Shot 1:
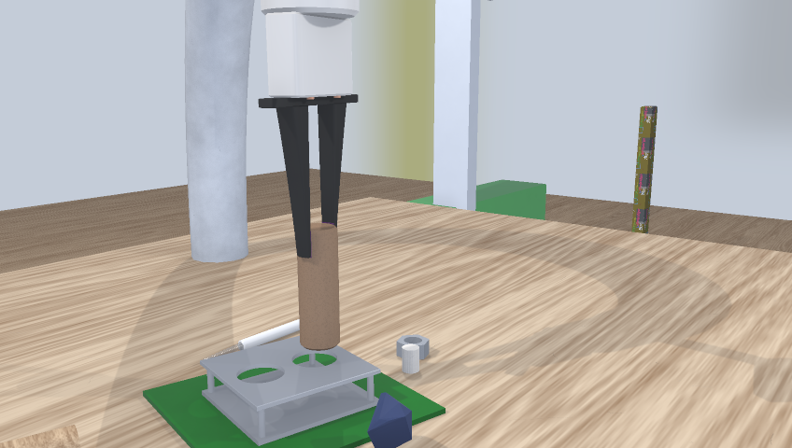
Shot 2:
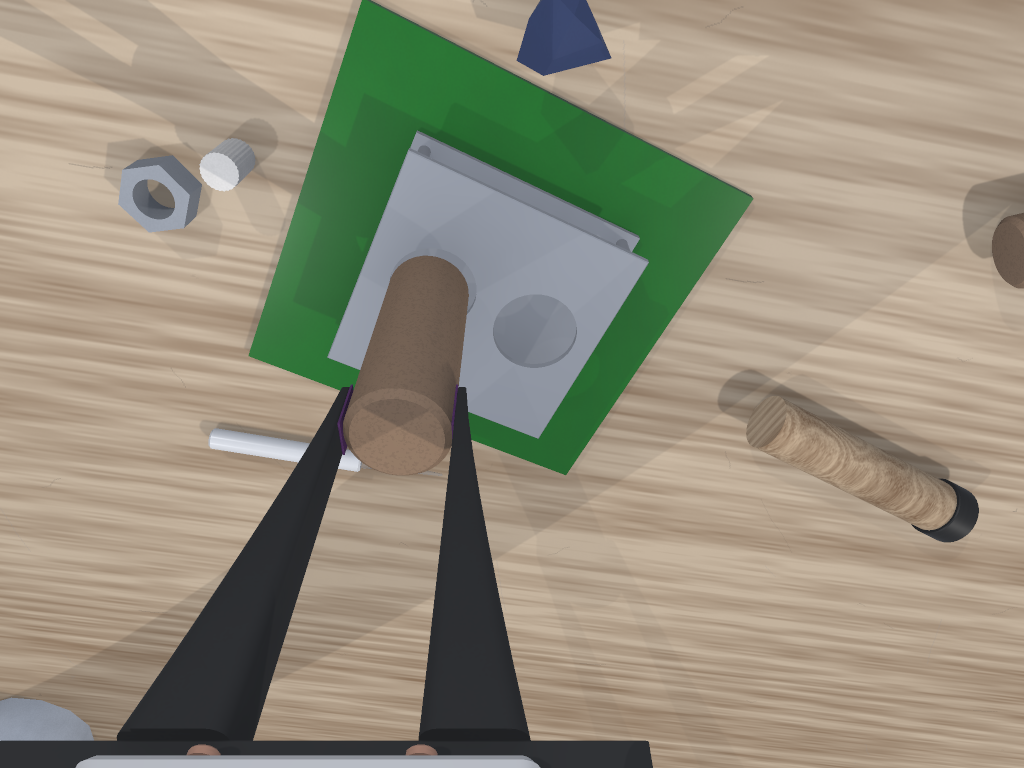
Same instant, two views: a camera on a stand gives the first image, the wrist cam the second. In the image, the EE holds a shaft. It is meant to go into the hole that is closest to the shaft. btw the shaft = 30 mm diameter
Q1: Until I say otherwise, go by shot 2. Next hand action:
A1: Shift the shaft 5 mm to the far side. Then push it straight in.
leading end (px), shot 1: (320, 344)
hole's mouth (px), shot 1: (314, 358)
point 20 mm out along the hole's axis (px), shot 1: (314, 333)
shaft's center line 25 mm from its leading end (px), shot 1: (319, 312)
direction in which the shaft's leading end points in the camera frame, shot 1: [0.00, 0.98, 0.21]
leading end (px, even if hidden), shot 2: (429, 290)
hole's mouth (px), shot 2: (433, 289)
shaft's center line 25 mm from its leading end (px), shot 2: (422, 322)
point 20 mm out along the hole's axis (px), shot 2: (427, 312)
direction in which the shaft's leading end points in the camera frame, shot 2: [0.00, -0.55, 0.83]
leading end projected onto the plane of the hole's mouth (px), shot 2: (432, 276)
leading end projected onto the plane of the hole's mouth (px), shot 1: (320, 359)
